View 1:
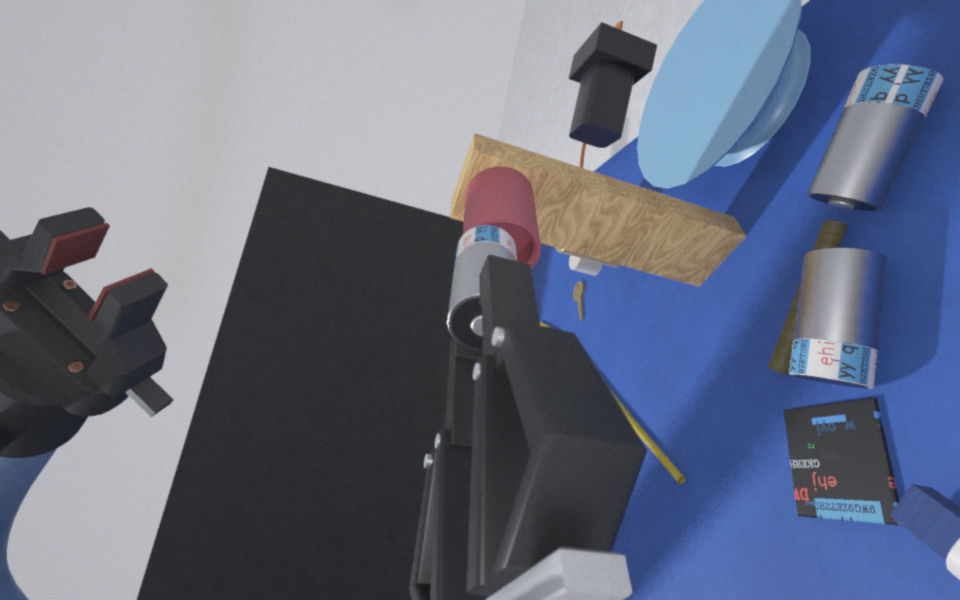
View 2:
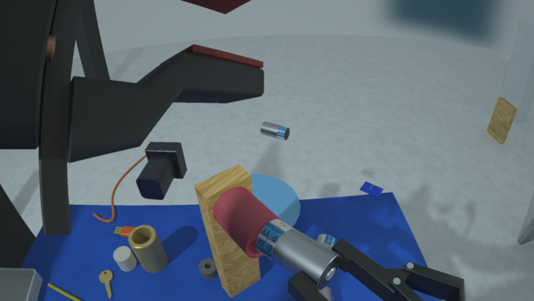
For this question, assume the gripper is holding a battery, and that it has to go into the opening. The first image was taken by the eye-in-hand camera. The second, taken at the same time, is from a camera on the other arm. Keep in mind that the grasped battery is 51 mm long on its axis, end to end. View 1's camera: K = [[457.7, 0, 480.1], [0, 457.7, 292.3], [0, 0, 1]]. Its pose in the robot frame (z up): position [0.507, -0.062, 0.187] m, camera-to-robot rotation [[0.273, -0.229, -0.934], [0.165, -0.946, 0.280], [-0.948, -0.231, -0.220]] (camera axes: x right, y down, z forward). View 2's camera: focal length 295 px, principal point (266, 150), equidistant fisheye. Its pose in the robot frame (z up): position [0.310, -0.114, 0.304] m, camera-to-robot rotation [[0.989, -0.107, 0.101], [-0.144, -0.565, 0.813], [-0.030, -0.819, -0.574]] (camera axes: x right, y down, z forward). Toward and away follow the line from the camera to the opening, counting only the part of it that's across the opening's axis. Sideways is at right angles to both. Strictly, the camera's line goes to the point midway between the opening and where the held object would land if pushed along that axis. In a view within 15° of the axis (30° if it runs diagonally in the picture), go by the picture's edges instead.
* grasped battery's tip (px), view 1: (486, 251)
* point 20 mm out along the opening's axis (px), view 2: (284, 257)
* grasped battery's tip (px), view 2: (269, 235)
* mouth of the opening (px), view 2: (266, 239)
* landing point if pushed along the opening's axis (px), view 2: (266, 232)
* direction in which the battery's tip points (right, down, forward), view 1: [0.02, -0.58, 0.81]
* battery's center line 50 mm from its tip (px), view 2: (329, 273)
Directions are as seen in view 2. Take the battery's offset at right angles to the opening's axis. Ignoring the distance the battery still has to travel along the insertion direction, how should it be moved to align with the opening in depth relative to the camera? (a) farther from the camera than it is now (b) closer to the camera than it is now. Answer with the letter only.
a
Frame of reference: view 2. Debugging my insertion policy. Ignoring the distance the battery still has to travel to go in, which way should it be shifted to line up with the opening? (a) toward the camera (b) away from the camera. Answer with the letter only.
b
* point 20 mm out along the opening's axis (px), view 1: (502, 282)
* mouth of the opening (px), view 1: (501, 251)
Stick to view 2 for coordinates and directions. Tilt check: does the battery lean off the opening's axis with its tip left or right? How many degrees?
left, 9 degrees
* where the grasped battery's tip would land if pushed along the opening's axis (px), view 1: (486, 246)
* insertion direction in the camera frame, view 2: [-0.62, -0.43, 0.65]
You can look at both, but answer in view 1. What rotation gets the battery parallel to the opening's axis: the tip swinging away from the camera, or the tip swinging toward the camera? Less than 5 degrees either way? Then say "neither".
toward
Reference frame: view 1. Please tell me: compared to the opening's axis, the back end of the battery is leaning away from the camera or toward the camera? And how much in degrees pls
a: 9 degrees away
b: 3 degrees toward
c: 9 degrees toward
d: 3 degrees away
c
